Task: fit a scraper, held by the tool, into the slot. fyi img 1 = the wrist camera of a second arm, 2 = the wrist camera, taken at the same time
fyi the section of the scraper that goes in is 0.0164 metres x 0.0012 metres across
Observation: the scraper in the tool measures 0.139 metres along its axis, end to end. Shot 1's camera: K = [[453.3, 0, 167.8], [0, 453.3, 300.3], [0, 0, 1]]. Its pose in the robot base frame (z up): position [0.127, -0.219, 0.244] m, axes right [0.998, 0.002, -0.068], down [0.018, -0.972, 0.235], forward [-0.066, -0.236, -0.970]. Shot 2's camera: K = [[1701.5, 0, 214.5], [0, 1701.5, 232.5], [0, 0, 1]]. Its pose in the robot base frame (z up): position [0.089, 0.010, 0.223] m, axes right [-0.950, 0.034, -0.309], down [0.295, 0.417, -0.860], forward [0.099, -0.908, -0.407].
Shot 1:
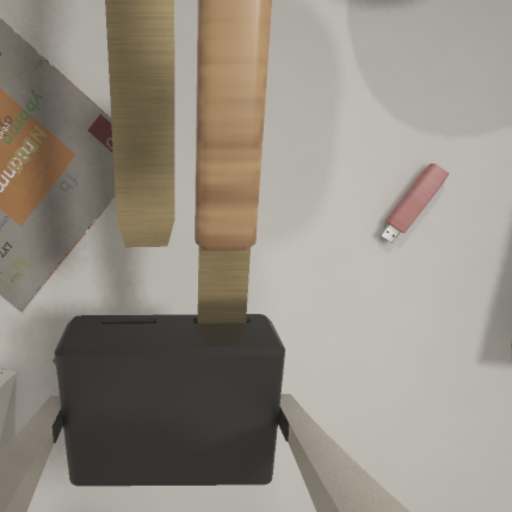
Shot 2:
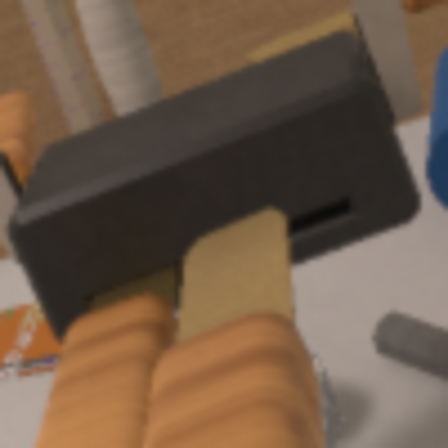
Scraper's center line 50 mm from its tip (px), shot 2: (235, 331)

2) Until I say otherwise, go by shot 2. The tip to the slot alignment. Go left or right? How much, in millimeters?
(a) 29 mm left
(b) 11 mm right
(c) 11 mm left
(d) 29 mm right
b

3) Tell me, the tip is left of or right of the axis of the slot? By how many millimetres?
Left, 11 mm
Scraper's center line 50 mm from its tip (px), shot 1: (141, 50)

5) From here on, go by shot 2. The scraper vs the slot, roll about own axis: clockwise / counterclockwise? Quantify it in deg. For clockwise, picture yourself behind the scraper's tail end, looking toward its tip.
Counterclockwise, 3°
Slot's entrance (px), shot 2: (303, 225)
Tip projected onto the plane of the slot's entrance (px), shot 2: (236, 178)
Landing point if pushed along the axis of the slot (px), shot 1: (149, 337)
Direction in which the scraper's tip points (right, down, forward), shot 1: [0.01, 0.92, 0.38]
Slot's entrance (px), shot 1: (127, 321)
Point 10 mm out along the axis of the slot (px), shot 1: (126, 293)
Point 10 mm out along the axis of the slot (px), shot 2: (305, 241)

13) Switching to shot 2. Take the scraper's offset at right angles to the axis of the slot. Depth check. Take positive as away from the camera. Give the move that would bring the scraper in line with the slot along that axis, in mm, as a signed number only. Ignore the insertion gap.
+9
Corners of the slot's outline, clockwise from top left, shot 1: (101, 319), (153, 319), (153, 322), (100, 322)
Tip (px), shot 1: (146, 246)
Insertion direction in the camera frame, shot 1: [0.01, 0.92, 0.38]
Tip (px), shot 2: (235, 225)
